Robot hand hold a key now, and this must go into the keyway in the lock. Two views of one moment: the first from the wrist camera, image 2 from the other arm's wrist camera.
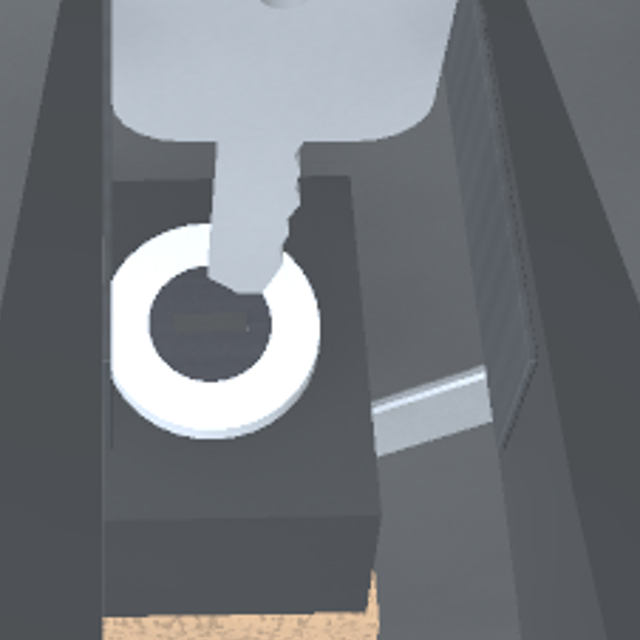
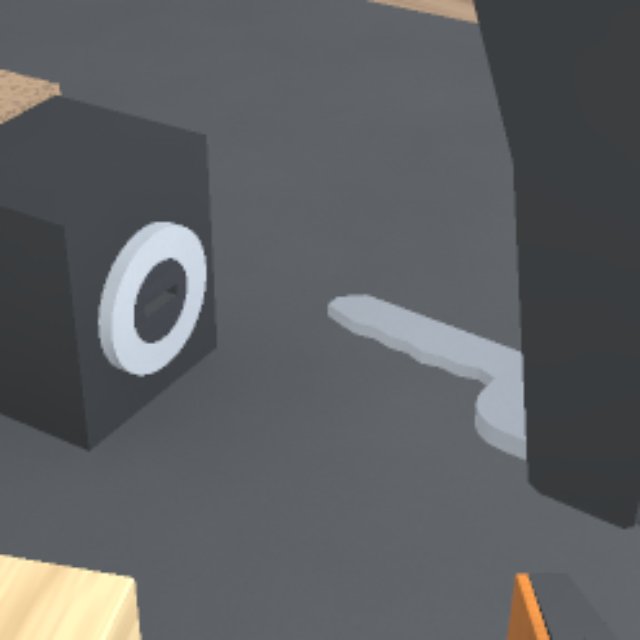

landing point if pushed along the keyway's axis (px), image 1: [247, 426]
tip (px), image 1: [249, 283]
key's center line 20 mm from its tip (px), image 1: [261, 175]
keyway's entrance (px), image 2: [160, 301]
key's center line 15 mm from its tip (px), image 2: [424, 340]
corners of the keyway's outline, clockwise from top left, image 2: [144, 306], [176, 283], [176, 295], [145, 318]
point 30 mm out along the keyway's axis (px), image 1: [206, 193]
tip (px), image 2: [332, 306]
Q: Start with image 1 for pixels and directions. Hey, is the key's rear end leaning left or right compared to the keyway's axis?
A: right
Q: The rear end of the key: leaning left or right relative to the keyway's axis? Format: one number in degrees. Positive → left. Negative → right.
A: -3
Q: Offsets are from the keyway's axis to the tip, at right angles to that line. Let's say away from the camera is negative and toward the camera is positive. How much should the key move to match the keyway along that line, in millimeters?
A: -12 mm
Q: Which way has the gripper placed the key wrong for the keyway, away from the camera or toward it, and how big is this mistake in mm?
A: Toward the camera, 12 mm.
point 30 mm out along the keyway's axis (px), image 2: [320, 355]
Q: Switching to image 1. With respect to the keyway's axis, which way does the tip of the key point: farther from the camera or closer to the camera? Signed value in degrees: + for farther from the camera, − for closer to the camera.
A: -1
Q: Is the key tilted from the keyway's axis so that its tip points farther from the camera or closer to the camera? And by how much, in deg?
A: 1° closer
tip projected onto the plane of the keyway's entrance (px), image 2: [141, 244]
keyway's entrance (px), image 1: [210, 322]
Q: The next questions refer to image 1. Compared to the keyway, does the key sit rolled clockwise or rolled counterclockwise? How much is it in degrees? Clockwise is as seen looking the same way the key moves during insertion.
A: 0°
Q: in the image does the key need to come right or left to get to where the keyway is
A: left
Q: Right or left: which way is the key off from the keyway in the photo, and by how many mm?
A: Right, 4 mm
